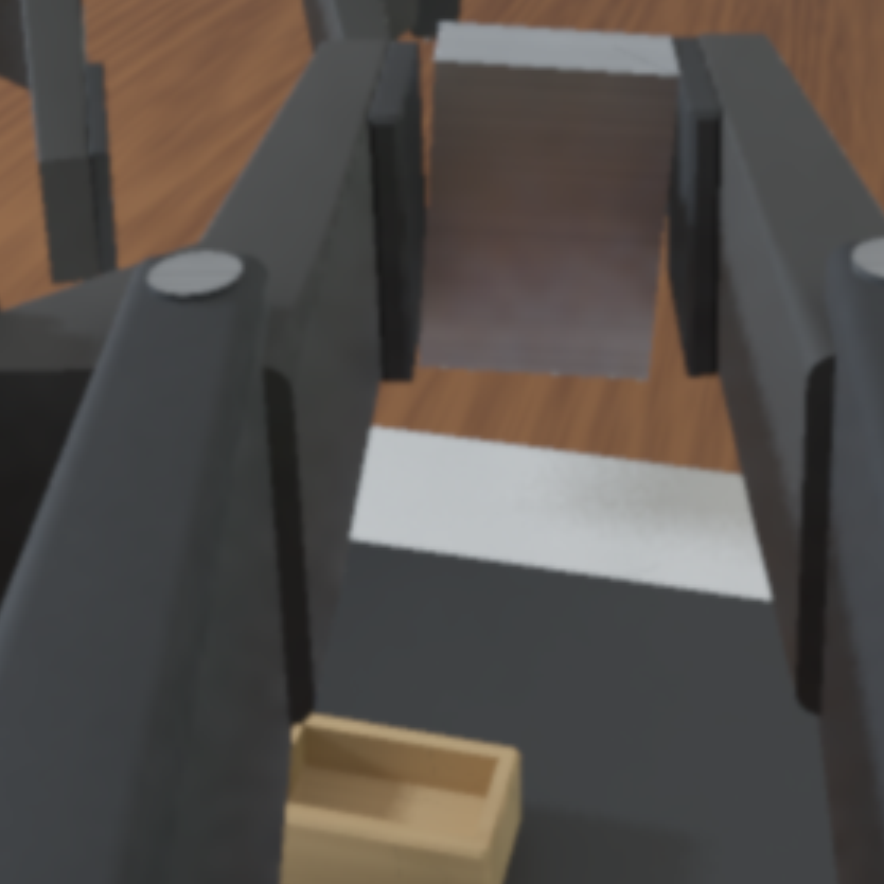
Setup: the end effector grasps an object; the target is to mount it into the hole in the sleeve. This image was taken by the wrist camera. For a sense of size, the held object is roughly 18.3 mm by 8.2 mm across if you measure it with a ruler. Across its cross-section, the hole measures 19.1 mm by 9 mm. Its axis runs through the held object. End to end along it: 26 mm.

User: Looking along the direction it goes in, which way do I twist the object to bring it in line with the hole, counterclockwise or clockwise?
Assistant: Twist it 12° clockwise.
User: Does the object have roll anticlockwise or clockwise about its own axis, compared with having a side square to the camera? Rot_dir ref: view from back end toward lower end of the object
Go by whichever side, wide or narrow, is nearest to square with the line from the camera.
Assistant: Anticlockwise
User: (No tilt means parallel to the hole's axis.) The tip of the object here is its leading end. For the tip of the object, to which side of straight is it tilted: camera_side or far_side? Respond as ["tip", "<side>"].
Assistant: ["tip", "far_side"]
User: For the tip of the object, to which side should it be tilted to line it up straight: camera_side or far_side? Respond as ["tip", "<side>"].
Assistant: ["tip", "camera_side"]
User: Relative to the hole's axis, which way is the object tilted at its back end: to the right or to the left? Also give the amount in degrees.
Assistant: 3 degrees right
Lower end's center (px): (533, 346)
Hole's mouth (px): (385, 777)
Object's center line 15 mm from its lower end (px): (546, 180)
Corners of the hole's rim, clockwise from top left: (302, 724), (499, 757), (475, 836), (266, 798)
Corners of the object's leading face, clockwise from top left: (425, 314), (641, 326), (648, 380), (418, 367)
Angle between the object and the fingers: 88 degrees
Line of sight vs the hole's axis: 46 degrees
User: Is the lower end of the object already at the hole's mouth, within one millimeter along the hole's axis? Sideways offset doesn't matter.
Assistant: No
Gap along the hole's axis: 44 mm
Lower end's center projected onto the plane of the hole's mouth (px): (529, 777)
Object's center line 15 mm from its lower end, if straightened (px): (535, 178)
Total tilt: 4 degrees
